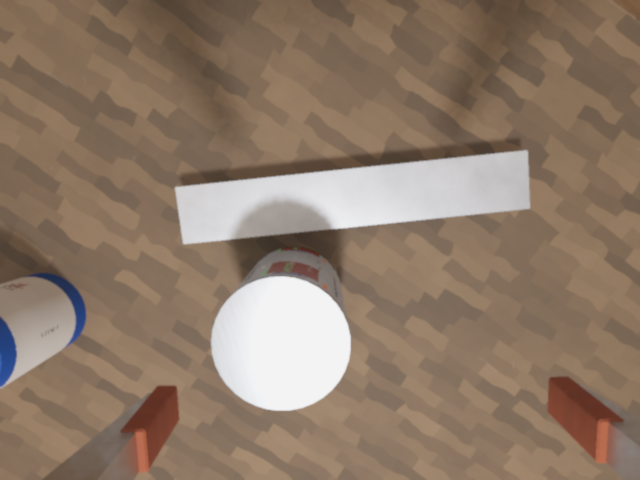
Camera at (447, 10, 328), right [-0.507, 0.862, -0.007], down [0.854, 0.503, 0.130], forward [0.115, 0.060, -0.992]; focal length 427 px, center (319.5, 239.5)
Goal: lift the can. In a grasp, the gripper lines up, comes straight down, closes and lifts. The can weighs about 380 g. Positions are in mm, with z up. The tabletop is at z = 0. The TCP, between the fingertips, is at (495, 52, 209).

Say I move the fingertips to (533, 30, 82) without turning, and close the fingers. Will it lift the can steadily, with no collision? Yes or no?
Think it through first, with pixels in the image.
Open fingertips: (187, 329) and (369, 325)
Their height above the table: 82 mm
Way in: clear.
The fingers overlap it by 28 mm from their tips.
Width at the pads: 73 mm
Once gripped, the pads press on it head-on.
Weight: about 380 g
Center of mass: (288, 313), 1 mm horizontally from the middle of where it's gripped
The pads can hold that.
Answer: Yes

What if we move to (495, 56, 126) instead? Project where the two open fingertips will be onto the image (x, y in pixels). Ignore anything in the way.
(243, 321) and (466, 316)

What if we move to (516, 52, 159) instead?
(195, 383) and (456, 377)

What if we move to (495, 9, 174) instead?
(108, 299) and (401, 292)
